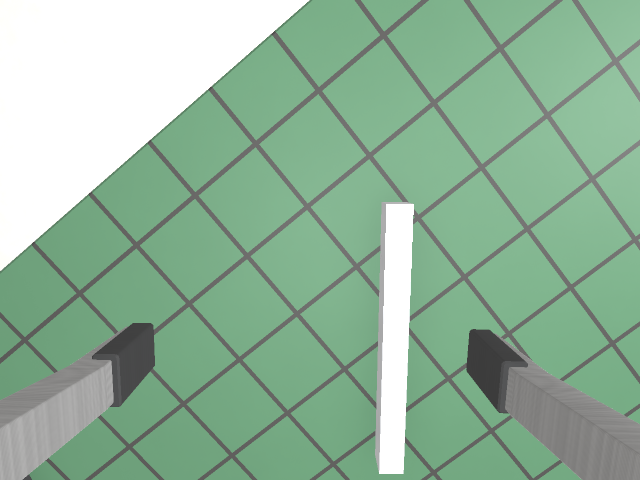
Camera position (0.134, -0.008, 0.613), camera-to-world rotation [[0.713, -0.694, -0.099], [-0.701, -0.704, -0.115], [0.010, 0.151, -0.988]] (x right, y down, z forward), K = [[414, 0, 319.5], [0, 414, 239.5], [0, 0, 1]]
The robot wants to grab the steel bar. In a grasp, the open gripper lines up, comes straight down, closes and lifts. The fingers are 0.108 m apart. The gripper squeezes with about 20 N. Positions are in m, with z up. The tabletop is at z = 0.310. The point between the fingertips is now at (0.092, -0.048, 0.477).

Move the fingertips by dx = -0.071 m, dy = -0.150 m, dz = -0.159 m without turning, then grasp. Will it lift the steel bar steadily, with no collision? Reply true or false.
false
